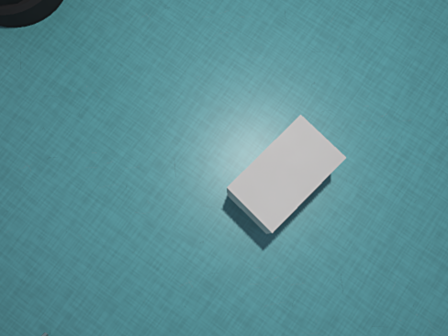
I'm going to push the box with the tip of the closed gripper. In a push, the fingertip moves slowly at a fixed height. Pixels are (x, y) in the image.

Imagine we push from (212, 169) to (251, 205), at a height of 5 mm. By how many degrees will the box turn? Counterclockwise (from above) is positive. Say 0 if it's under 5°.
43
